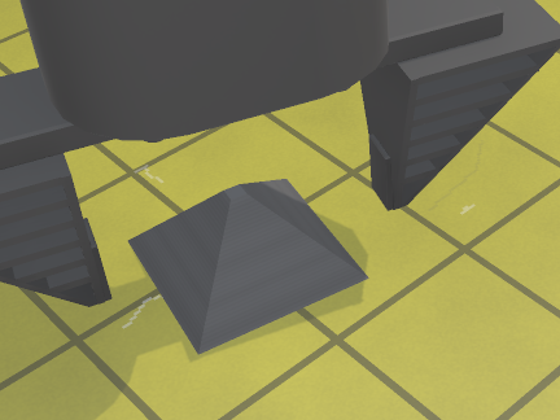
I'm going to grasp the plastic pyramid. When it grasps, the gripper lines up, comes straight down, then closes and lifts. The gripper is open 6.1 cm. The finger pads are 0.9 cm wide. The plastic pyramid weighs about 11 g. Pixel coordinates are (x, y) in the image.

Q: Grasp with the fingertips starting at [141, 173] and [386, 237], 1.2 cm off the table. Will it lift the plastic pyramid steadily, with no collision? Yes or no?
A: No
